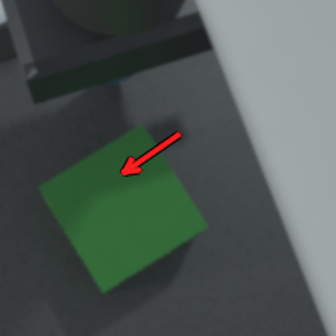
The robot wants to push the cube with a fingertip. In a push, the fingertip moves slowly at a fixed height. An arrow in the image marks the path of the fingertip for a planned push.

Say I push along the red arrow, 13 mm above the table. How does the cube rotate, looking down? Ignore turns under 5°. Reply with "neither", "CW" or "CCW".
CCW
